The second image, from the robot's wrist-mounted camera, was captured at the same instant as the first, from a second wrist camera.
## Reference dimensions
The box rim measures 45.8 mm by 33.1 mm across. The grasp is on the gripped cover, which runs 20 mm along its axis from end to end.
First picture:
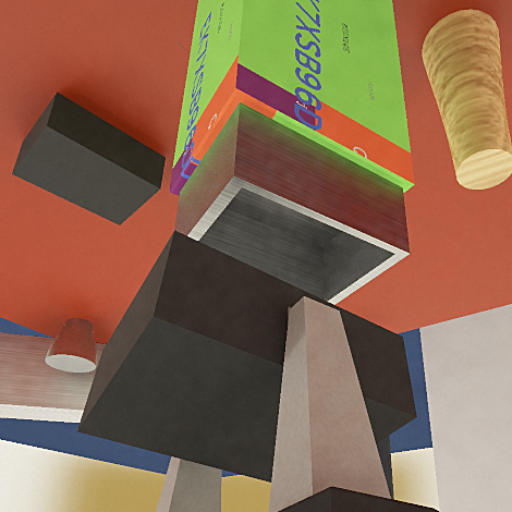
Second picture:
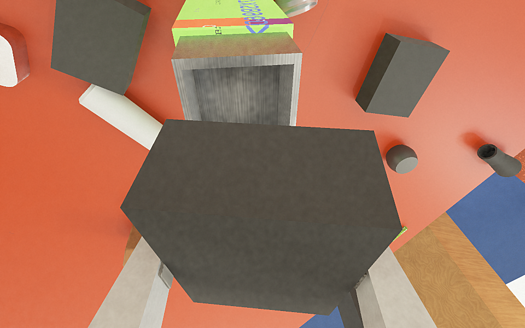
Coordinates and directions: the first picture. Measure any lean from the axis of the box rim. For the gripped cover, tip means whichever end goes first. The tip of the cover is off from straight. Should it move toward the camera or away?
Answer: toward

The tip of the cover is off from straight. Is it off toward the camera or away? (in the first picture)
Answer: away

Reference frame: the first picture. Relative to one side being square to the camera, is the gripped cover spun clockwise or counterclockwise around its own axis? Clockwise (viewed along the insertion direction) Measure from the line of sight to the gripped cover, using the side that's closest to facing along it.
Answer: clockwise

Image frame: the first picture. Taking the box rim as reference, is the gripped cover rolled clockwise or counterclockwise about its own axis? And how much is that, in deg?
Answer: 0 degrees
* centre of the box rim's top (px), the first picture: (289, 255)
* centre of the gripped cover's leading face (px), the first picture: (252, 342)
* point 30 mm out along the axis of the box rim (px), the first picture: (287, 374)
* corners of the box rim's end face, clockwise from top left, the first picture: (233, 175), (410, 253), (327, 309), (170, 257)
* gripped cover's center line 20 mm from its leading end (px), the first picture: (246, 423)
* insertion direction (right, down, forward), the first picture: [-0.01, -0.89, 0.45]
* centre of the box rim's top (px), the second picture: (243, 131)
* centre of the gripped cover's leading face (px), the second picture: (266, 199)
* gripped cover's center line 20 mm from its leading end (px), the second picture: (259, 279)
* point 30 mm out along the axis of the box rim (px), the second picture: (252, 207)
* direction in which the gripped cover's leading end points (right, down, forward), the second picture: [0.09, -0.75, 0.66]
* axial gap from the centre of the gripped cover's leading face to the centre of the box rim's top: 22.6 mm
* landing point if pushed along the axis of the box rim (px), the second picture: (256, 147)
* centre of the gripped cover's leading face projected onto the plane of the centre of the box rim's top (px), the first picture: (256, 255)
